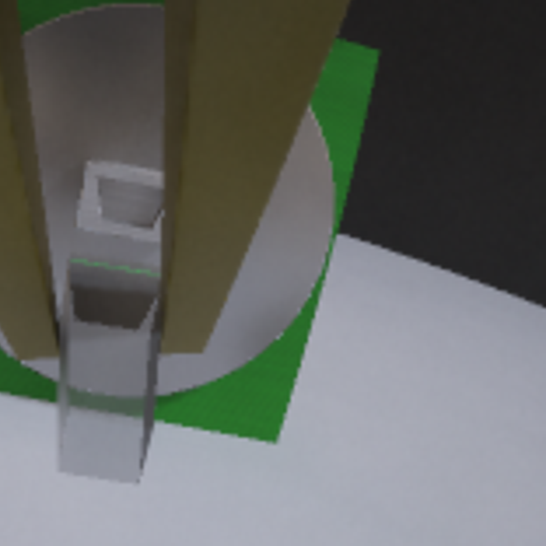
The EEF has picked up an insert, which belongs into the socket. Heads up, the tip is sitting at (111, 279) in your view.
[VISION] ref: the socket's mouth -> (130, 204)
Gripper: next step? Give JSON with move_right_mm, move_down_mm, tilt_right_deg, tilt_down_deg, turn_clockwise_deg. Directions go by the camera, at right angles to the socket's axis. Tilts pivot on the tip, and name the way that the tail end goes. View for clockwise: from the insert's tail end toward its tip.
{"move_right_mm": 4.2, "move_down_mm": -5.2, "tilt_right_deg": 1, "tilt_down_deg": -11, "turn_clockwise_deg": 1}
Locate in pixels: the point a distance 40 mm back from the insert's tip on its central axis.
(105, 415)
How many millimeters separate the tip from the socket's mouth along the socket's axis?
Can't tell exactly from nearly end-on: roughly 37 to 57 mm. A look from the side would help.
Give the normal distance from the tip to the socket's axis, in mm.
6.7 mm
